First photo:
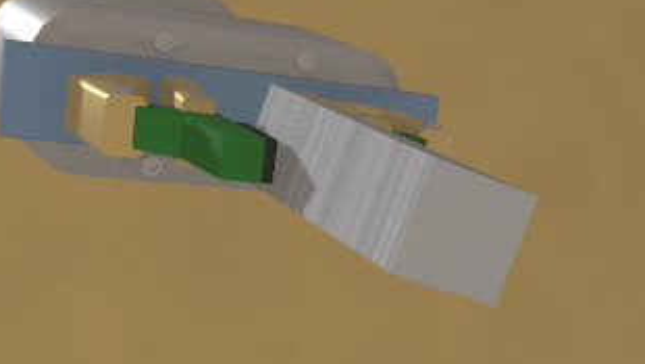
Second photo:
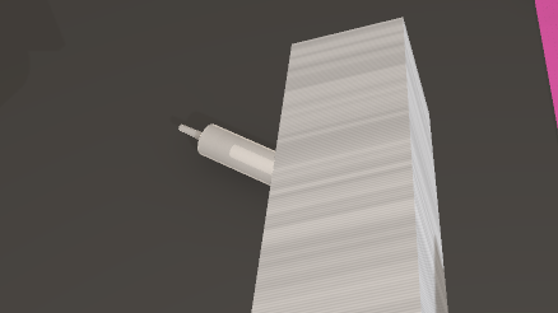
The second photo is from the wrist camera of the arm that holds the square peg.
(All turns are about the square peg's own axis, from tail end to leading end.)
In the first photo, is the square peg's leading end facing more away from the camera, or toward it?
toward

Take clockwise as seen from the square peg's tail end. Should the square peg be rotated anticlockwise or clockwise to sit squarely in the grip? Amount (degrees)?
clockwise, 14°

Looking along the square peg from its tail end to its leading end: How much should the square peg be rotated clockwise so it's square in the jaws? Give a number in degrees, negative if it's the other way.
14
